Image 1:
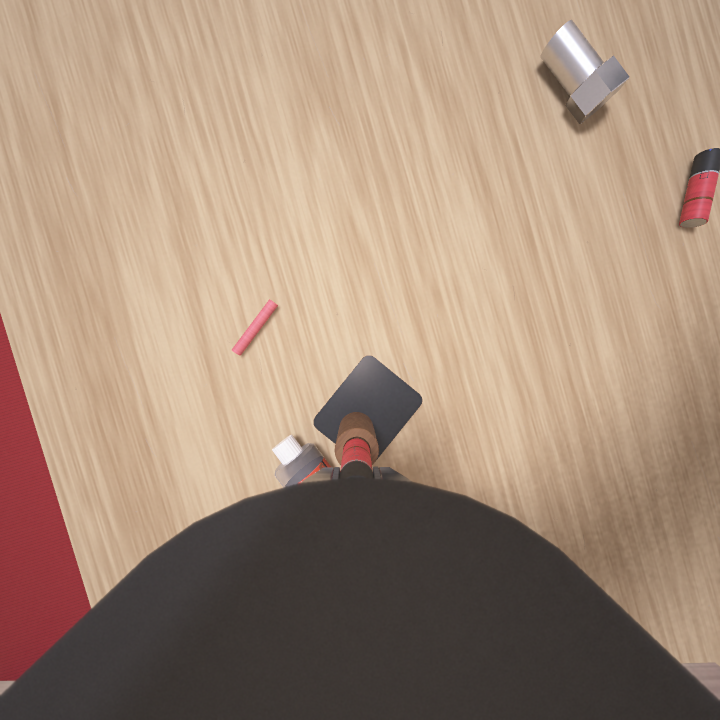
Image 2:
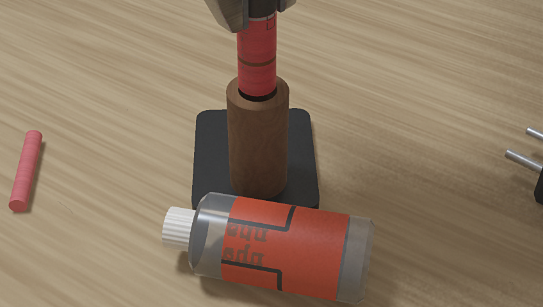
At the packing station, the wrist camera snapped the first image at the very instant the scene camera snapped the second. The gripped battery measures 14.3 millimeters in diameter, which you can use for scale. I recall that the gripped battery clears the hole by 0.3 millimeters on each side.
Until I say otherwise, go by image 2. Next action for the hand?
It's lined up and straight, so slide it straight in.
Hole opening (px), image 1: [356, 450]
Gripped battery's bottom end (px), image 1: [356, 451]
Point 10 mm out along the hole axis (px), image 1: [356, 456]
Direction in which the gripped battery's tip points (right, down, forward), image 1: [-0.02, -0.01, 1.00]
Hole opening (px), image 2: [257, 89]
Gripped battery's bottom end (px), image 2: [257, 85]
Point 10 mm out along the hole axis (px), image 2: [257, 68]
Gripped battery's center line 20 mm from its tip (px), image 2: [256, 40]
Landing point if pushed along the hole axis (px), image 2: [257, 89]
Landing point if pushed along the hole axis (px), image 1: [356, 450]
